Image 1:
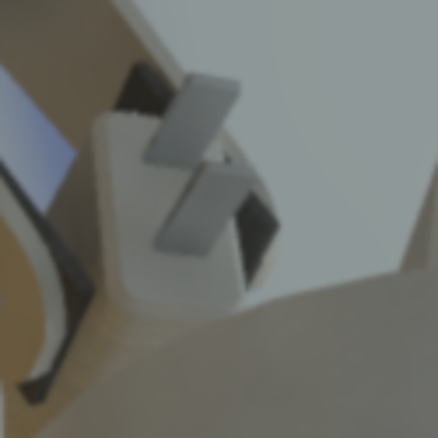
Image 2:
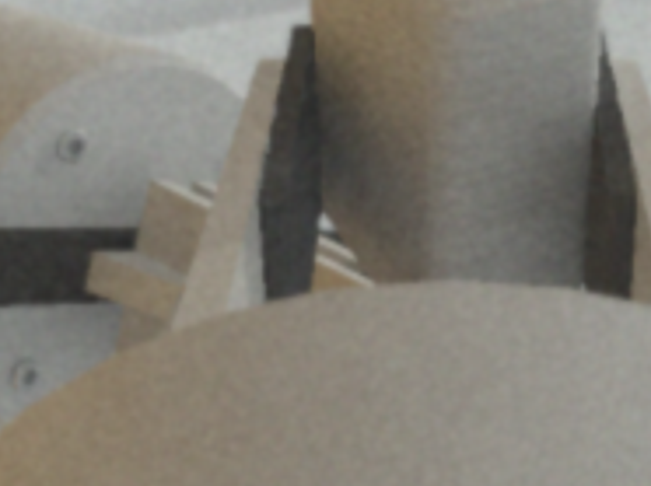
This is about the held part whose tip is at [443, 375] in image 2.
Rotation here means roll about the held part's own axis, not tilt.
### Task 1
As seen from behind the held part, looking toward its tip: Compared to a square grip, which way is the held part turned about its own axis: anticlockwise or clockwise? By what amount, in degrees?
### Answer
Anticlockwise, 27°
